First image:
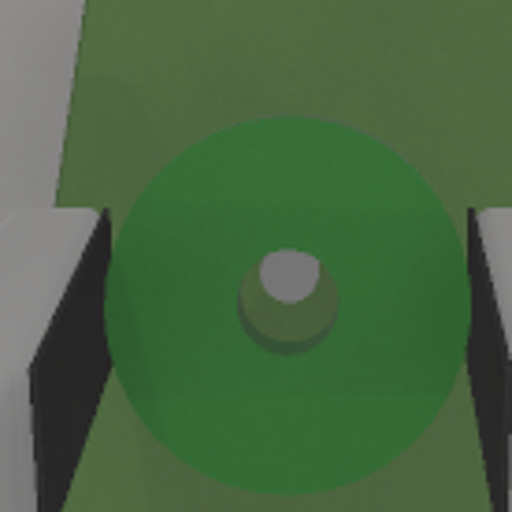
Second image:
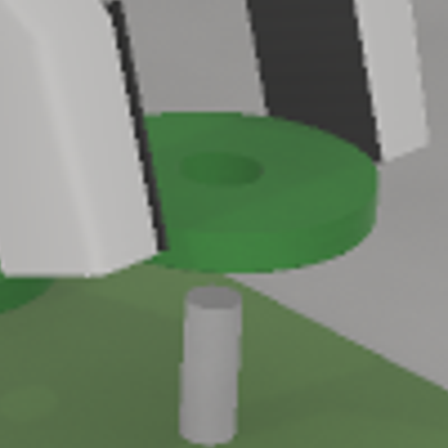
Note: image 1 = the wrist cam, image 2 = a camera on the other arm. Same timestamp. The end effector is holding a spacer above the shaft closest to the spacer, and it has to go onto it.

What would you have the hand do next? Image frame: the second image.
It's lined up and straight, so push it straight on.
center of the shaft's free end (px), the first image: [289, 272]
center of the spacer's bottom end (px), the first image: [290, 291]
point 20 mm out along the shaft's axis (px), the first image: [277, 317]
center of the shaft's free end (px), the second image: [214, 297]
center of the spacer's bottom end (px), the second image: [218, 208]
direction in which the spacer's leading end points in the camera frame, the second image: [-0.06, 0.93, 0.37]
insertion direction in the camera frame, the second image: [-0.06, 0.93, 0.37]
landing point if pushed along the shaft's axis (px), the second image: [213, 300]
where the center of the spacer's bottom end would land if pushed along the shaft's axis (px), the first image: [295, 268]
